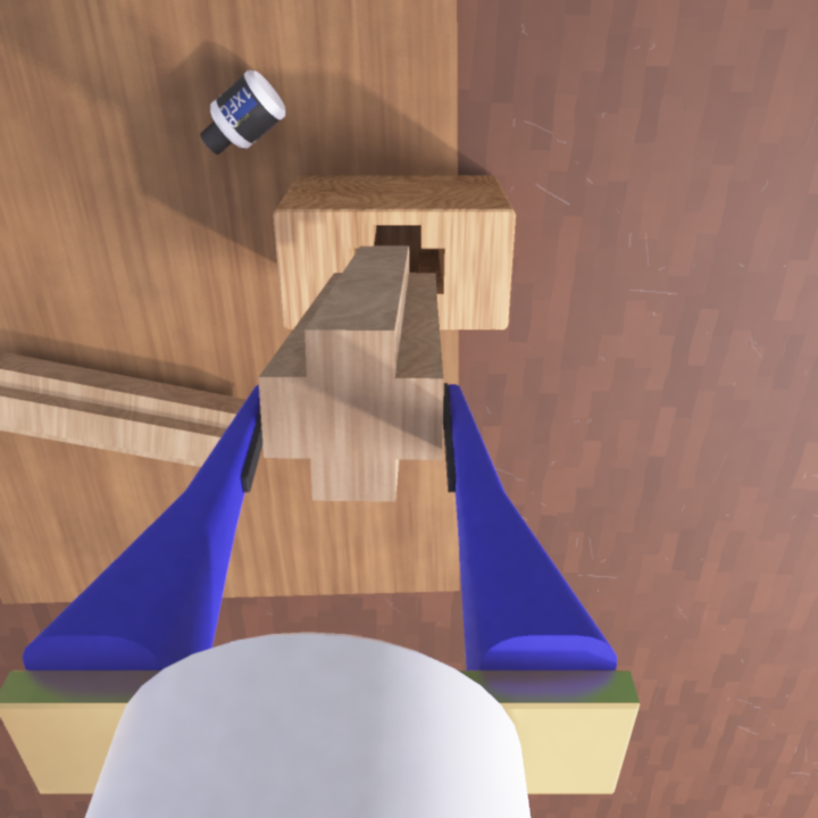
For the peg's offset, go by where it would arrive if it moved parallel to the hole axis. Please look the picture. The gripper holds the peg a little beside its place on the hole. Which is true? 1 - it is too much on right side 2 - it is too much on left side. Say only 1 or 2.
2
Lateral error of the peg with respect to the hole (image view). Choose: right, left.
Left
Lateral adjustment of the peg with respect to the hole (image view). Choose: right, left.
Right
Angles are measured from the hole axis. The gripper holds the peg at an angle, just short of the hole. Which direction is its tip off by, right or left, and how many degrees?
Right, 1.9 degrees
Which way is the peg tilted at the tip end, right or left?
Right
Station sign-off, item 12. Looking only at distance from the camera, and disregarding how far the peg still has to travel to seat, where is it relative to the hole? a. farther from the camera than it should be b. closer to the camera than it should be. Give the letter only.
b
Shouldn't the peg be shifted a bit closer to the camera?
No
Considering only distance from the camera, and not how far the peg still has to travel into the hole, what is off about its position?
It is too close to the camera
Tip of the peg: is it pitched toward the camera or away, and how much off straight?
Away, 8.8°
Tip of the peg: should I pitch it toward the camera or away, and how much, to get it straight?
Toward, 8.8°
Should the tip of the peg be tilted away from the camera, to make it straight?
No
